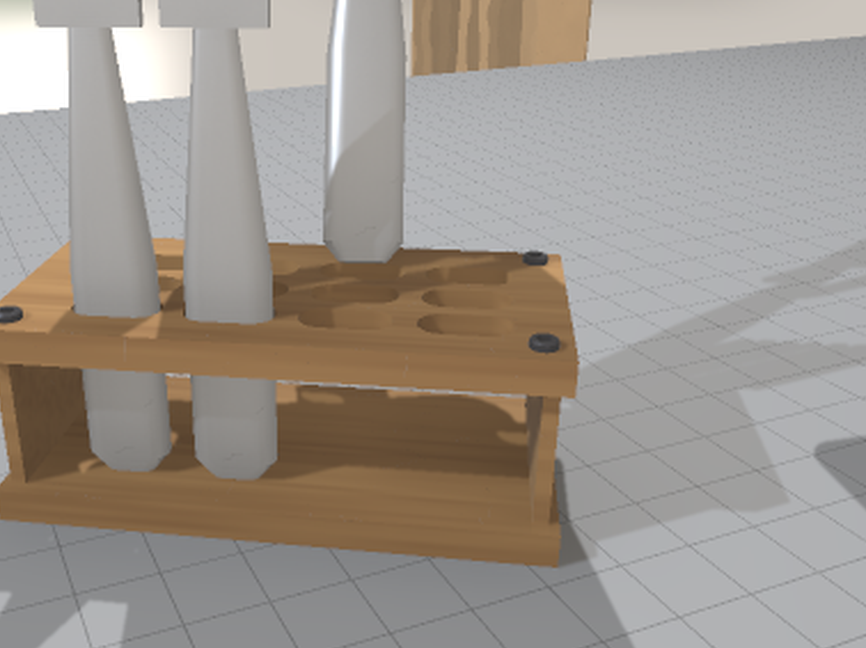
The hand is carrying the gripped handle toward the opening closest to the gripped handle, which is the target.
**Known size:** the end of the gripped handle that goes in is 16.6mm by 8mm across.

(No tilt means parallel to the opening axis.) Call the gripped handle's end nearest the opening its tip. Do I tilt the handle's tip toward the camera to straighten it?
No.
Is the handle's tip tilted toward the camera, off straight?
Yes.
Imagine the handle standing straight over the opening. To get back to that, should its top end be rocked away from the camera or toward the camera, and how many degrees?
Toward the camera, 26 degrees.
